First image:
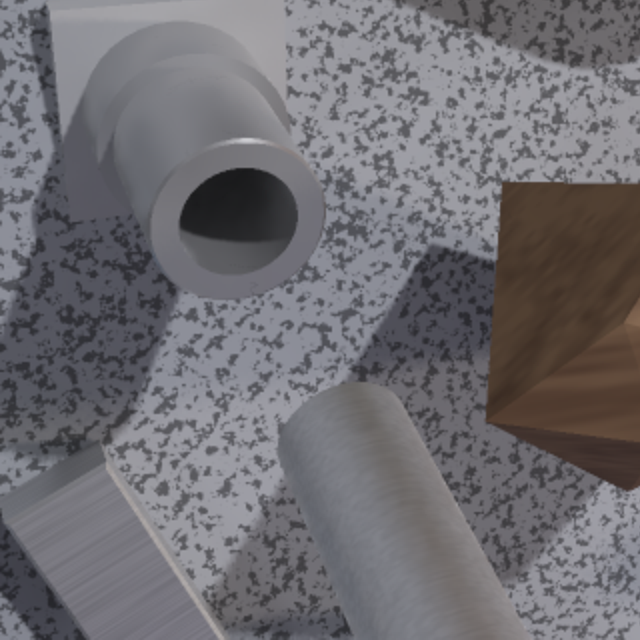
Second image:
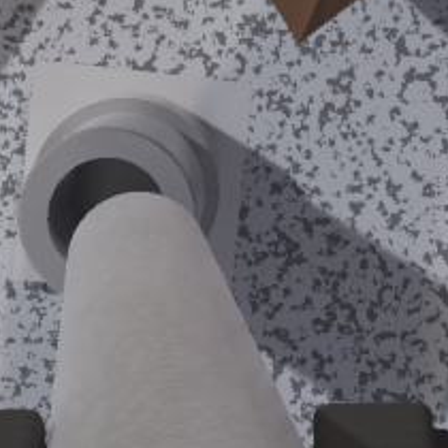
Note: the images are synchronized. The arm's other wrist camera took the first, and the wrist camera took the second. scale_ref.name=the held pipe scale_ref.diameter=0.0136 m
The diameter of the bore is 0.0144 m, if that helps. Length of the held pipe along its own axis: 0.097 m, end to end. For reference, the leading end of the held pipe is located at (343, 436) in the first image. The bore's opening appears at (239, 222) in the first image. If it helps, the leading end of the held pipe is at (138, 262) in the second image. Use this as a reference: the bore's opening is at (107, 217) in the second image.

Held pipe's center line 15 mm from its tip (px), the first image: (389, 531)
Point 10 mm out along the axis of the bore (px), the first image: (258, 257)
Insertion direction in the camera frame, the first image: [-0.44, -0.38, 0.81]
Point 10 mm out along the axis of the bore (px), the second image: (99, 228)
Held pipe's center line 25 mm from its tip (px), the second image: (146, 309)
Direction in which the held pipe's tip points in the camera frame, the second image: [-0.14, 0.02, 0.99]
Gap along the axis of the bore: 39.6 mm
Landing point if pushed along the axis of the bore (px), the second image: (162, 210)
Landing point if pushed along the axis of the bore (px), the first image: (254, 267)
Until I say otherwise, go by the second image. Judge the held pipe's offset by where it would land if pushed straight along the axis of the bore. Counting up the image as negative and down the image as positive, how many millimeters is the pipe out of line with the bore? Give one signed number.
-0.8 mm
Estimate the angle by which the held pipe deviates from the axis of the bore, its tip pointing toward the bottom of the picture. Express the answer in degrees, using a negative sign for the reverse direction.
0
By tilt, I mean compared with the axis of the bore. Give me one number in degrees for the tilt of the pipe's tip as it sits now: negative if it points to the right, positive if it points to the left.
+6°
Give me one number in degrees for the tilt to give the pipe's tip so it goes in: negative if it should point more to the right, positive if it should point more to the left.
-6°
